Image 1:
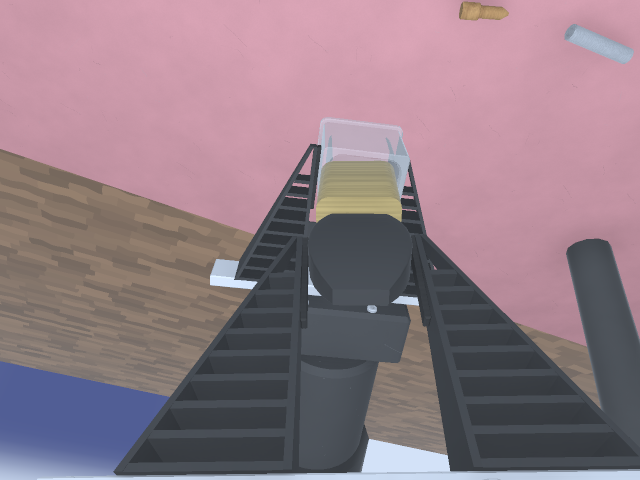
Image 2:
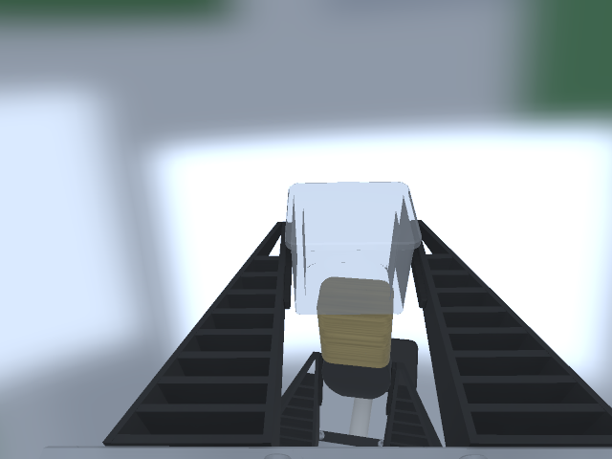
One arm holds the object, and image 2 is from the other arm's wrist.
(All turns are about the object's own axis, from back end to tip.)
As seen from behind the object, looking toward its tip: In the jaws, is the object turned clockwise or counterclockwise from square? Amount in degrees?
0.2° counterclockwise
